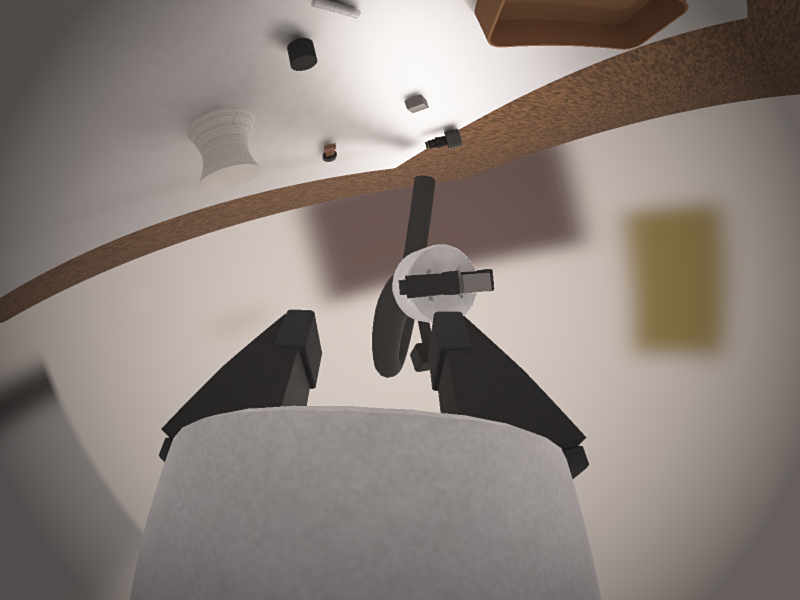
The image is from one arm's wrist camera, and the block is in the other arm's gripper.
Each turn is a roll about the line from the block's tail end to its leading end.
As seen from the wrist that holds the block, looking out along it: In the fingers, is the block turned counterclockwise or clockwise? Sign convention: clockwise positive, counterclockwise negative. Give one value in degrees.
0

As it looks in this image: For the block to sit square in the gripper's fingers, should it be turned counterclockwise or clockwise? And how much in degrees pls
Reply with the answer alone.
0°
